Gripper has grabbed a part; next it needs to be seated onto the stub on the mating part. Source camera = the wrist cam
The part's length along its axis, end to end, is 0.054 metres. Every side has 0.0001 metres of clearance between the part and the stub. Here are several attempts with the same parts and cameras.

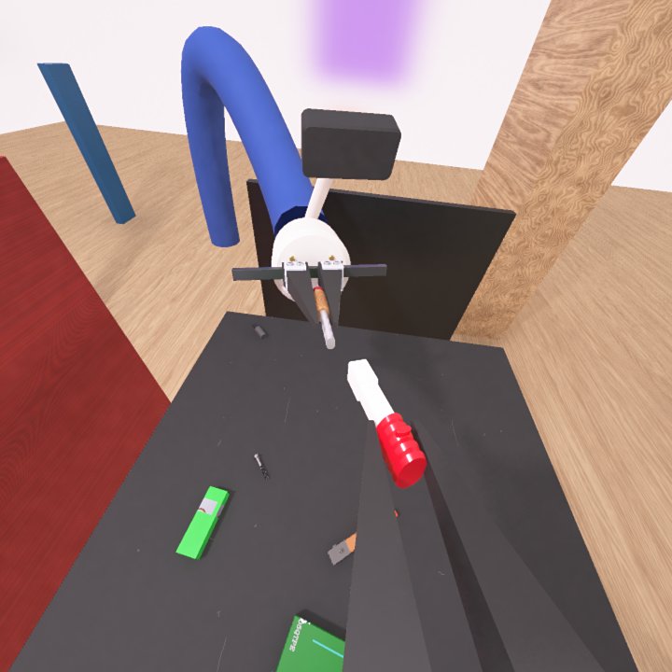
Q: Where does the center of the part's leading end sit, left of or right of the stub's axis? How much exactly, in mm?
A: 9 mm right
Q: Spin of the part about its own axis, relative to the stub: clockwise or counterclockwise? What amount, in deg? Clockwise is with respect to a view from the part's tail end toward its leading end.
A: 0°
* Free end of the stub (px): (330, 343)
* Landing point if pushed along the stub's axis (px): (349, 348)
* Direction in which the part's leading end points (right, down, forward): [-0.29, -0.53, 0.79]
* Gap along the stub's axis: 19 mm

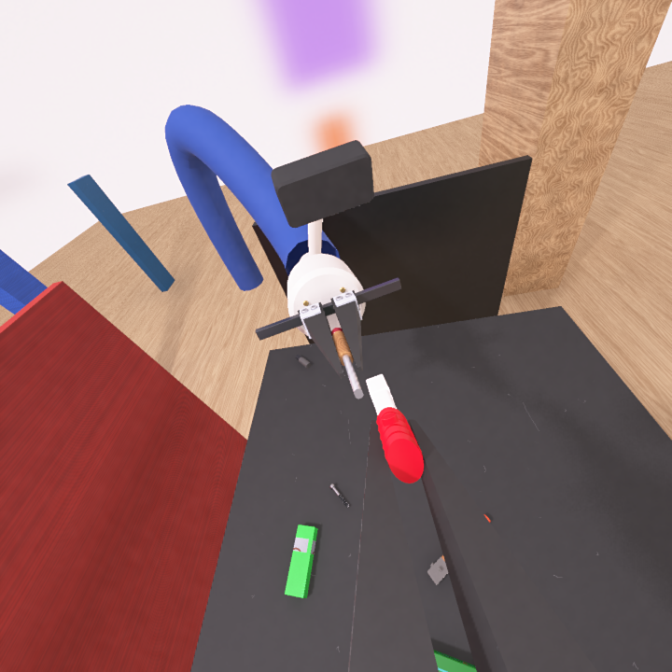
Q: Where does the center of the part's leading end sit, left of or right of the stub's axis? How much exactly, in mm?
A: 11 mm right
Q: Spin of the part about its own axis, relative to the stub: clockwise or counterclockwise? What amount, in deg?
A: 2° counterclockwise
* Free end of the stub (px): (358, 393)
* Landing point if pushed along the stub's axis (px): (375, 381)
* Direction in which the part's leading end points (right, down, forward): [-0.03, -0.25, 0.97]
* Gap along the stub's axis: 4 mm

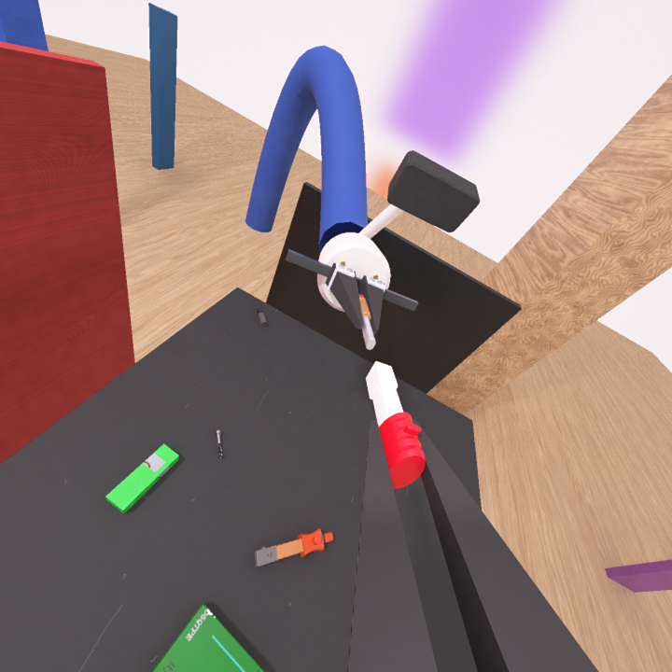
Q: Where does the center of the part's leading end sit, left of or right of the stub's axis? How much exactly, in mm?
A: 0 mm
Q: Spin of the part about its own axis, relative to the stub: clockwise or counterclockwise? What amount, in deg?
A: 0°
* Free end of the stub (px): (370, 344)
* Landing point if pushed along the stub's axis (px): (370, 344)
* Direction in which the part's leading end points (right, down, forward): [-0.04, -0.47, 0.88]
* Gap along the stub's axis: 27 mm

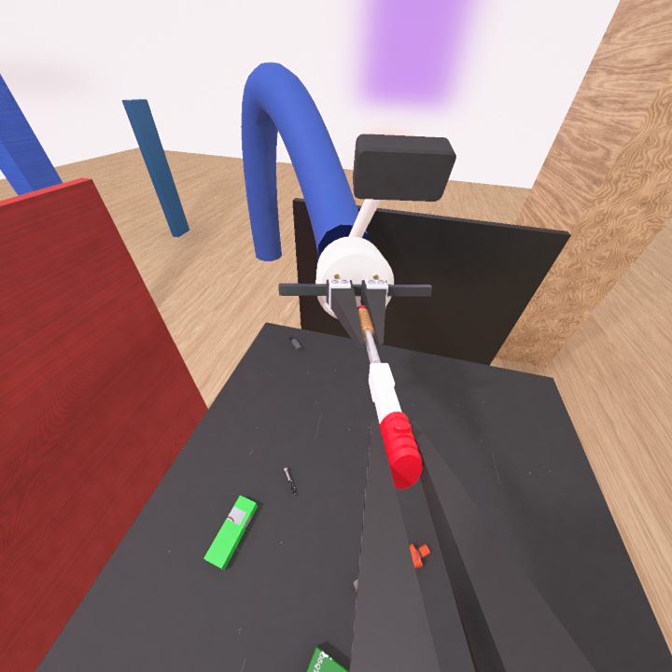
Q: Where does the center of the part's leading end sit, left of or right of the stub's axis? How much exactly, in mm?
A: 0 mm
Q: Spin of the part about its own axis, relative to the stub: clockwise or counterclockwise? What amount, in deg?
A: 0°
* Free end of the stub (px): (376, 365)
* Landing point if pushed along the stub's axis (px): (376, 365)
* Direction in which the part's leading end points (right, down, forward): [-0.04, -0.47, 0.88]
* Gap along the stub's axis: 6 mm

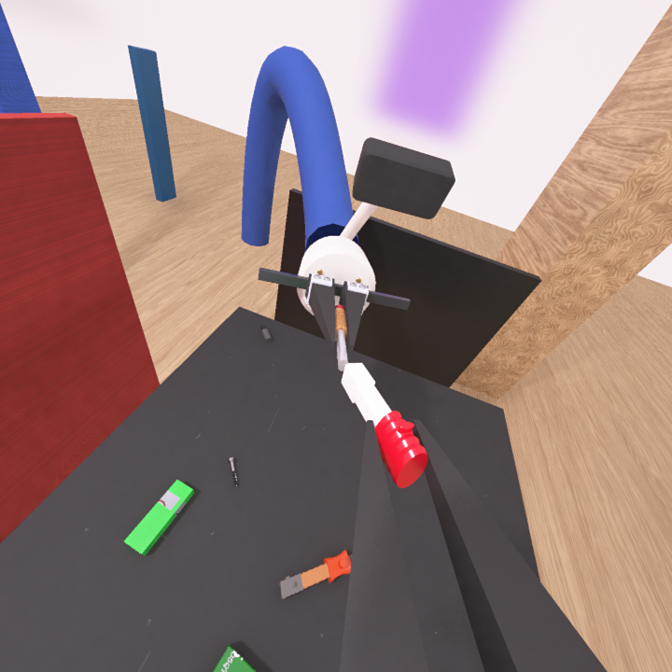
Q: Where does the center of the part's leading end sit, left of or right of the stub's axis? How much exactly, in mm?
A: 4 mm right
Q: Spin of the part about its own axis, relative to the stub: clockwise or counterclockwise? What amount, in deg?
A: 2° counterclockwise
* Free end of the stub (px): (343, 365)
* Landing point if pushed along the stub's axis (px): (350, 363)
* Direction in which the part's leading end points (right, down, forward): [-0.34, -0.48, 0.80]
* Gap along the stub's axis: 8 mm

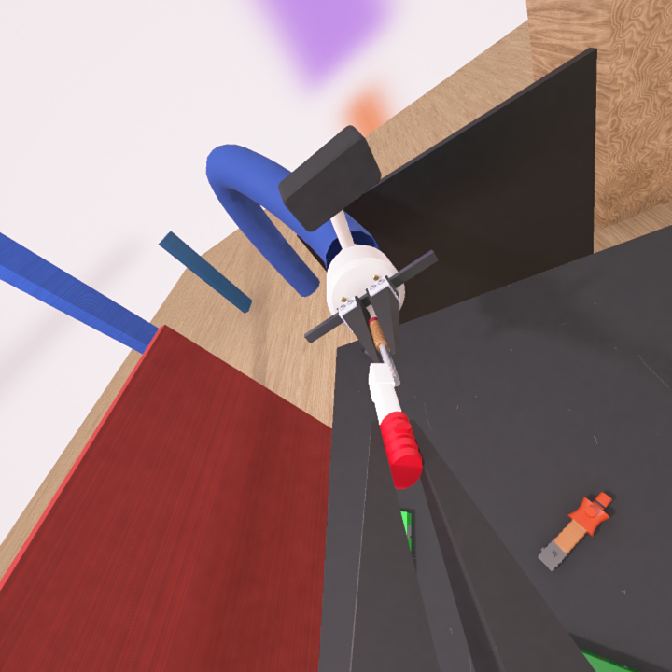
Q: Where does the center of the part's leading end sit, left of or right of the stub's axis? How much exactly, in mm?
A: 7 mm left
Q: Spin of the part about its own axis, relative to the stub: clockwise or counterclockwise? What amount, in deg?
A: 38° clockwise
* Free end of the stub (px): (395, 381)
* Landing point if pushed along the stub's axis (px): (377, 369)
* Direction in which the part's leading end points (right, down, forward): [-0.04, -0.47, 0.88]
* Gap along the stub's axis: 2 mm
